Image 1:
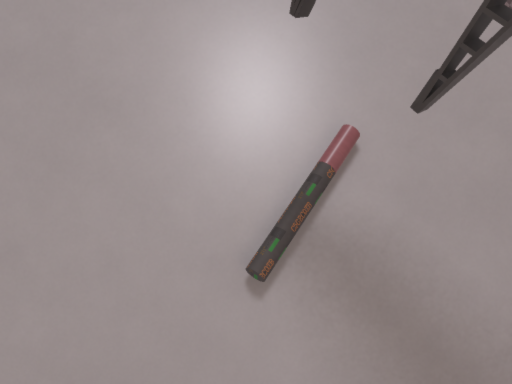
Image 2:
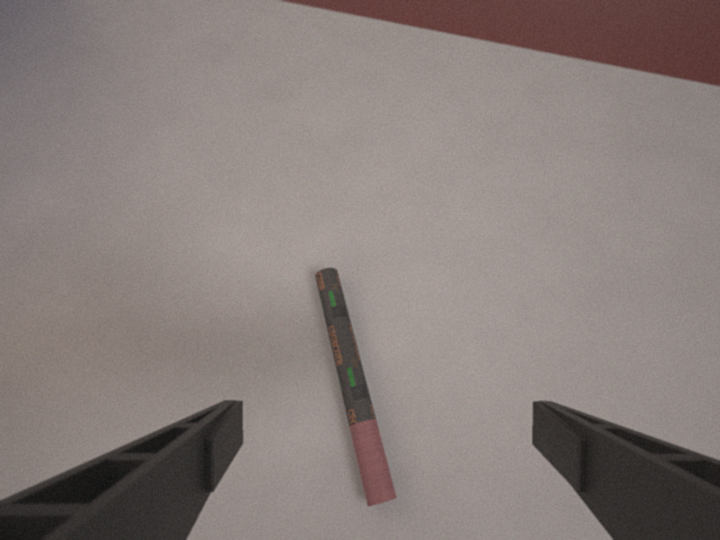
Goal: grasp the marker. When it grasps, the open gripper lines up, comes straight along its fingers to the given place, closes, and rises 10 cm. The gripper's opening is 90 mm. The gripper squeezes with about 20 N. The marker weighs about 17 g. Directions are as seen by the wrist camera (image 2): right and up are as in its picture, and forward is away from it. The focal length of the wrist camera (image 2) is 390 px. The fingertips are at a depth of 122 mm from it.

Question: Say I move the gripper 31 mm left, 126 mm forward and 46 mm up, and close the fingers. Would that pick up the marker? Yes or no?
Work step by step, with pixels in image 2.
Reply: Open fingertips: [253, 272] and [394, 272]
Their height above the table: 27 mm
Way in: clear.
Between the pads: nothing. They close 9 mm short of it.
Answer: No
